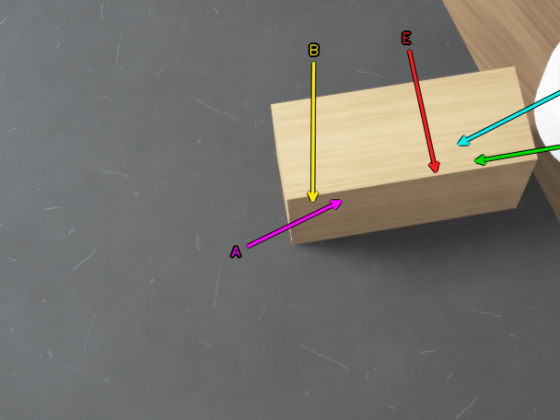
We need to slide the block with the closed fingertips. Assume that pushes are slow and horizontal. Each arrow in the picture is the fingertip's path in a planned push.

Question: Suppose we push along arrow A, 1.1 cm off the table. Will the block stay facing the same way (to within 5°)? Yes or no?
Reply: Yes

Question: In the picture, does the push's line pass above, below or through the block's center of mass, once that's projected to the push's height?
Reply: Through it

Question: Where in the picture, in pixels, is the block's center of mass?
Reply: (399, 158)

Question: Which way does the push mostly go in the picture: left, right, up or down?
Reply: right

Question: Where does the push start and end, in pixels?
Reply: From (247, 246) to (339, 201)
